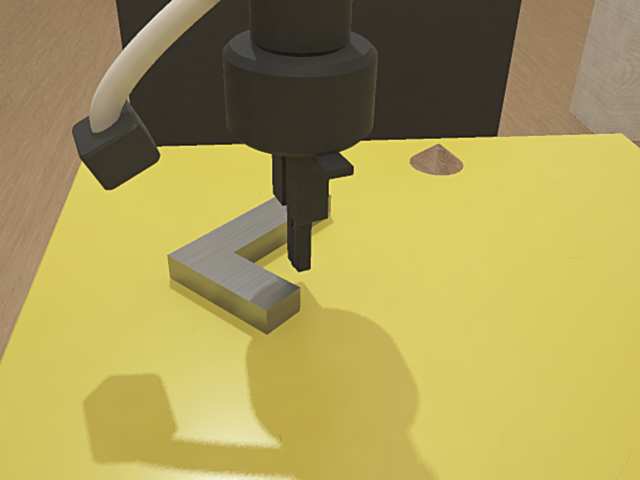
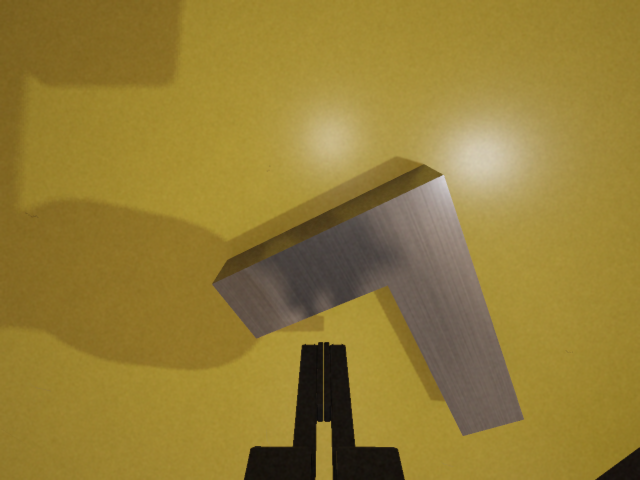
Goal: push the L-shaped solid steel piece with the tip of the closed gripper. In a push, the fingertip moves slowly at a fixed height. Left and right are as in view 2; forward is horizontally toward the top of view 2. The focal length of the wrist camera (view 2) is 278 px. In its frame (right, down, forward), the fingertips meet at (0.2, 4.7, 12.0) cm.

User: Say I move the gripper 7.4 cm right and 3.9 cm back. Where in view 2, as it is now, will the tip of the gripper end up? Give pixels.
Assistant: (473, 408)

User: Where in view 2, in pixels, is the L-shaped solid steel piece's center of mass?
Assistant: (405, 308)

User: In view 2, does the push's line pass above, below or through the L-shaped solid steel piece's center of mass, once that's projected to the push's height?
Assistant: Below it

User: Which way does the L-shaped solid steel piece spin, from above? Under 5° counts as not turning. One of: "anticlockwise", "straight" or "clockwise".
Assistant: anticlockwise

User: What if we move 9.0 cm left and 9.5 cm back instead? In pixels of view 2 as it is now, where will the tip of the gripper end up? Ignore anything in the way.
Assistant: (167, 468)

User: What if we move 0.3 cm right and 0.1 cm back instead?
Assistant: (331, 351)

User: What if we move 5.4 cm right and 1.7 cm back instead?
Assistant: (441, 377)
